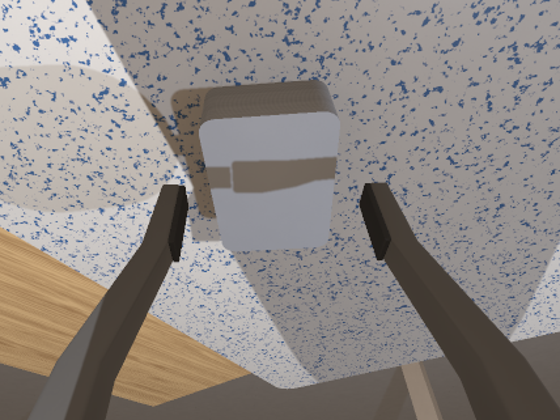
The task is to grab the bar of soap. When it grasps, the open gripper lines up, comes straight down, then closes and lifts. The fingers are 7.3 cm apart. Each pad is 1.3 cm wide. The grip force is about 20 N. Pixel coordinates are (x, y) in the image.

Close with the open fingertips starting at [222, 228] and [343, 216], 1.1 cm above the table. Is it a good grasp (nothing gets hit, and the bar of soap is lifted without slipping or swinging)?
Yes
